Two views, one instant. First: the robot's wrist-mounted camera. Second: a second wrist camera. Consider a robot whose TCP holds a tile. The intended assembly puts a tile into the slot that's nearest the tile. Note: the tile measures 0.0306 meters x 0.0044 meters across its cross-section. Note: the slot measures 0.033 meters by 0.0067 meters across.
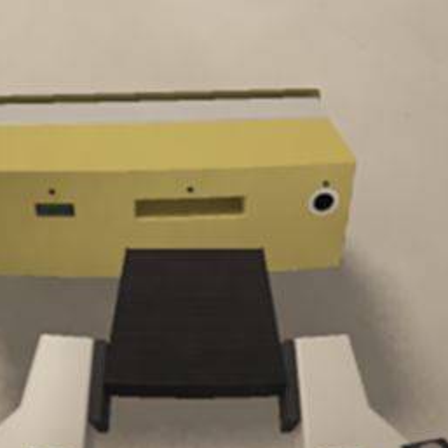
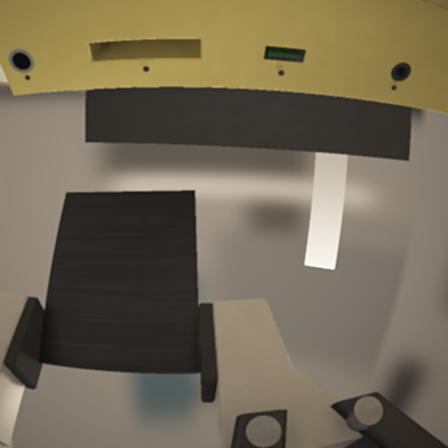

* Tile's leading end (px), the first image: (194, 255)
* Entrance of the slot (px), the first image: (190, 208)
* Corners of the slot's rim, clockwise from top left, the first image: (134, 200), (245, 196), (244, 215), (135, 219)
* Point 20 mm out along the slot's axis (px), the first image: (193, 248)
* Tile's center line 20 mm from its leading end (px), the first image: (194, 316)
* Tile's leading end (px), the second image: (129, 195)
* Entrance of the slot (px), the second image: (143, 50)
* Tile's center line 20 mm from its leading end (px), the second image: (122, 277)
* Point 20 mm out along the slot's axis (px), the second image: (131, 91)
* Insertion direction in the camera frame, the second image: [0.03, -0.83, 0.56]
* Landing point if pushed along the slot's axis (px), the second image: (150, 86)
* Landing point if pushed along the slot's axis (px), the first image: (187, 168)
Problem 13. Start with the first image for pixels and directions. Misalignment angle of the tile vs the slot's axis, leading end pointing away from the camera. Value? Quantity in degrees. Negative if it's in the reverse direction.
0.4
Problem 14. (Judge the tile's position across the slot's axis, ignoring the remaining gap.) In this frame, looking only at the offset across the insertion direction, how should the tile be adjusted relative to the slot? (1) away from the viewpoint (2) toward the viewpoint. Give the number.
1
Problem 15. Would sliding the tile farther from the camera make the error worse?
No
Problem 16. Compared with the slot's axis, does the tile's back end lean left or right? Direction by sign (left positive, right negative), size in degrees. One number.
2.9
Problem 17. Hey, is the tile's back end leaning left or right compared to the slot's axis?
Left
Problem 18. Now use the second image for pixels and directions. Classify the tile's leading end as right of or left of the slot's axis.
Right
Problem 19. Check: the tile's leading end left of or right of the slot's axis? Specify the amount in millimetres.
4.8 mm right
